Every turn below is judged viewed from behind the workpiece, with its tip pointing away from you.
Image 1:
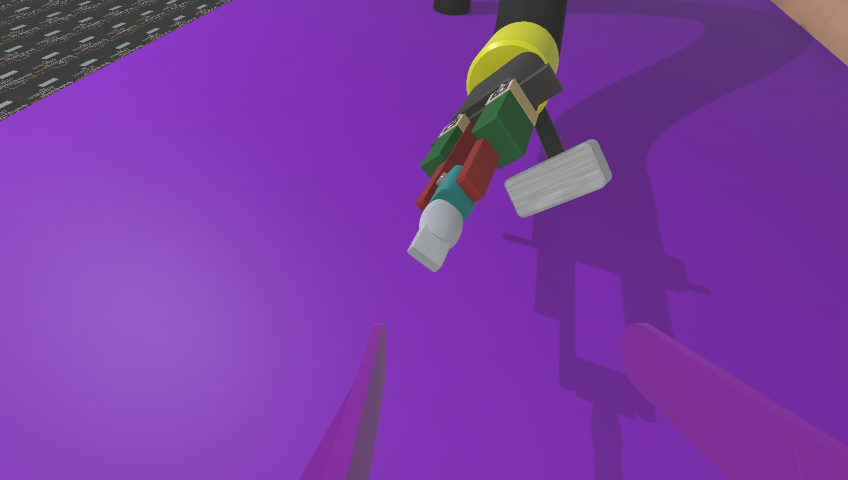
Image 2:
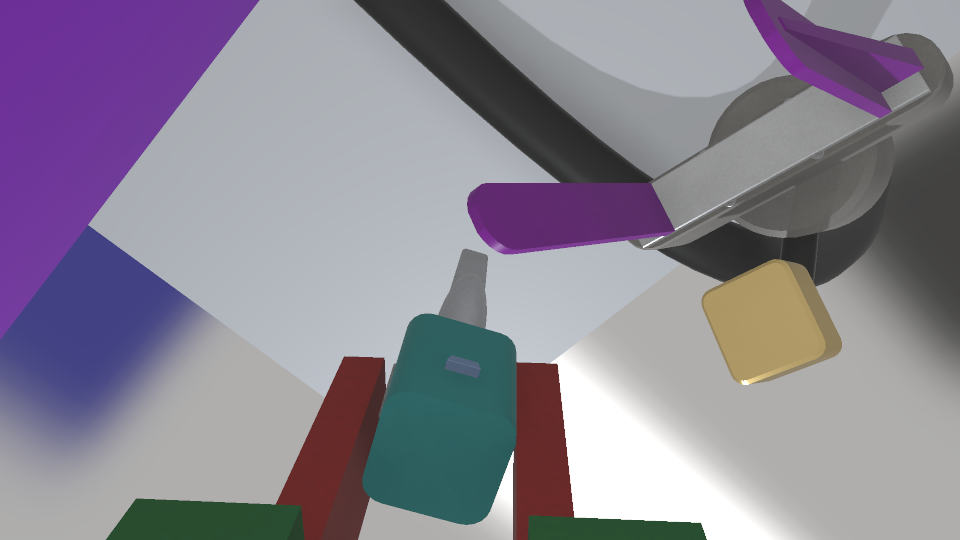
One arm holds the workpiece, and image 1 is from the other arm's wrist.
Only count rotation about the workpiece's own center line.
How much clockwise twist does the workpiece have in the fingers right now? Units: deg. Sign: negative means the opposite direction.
16
